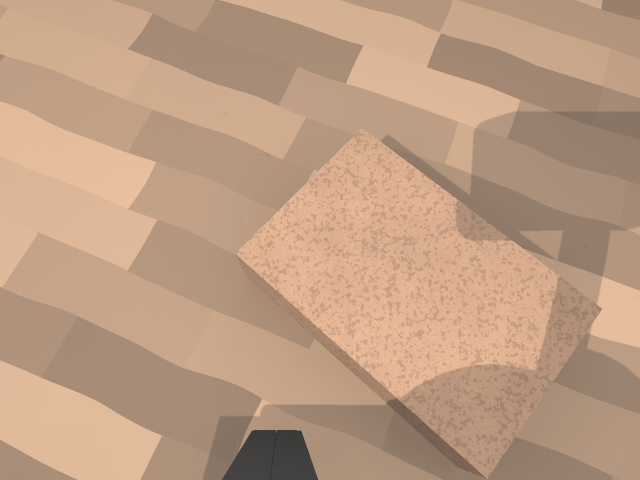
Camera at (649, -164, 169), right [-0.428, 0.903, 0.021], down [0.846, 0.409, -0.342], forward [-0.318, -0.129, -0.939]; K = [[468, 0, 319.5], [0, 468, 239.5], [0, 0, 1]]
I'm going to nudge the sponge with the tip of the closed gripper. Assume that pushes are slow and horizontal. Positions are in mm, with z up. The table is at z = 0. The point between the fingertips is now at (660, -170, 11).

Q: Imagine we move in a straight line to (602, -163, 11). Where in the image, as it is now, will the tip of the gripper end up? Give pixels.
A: (371, 283)

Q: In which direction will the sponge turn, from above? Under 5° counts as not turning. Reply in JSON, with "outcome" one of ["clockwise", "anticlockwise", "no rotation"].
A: {"outcome": "clockwise"}

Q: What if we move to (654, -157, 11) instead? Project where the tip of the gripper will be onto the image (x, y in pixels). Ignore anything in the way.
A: (322, 436)

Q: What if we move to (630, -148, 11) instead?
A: (380, 379)

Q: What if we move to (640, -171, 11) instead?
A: (301, 374)
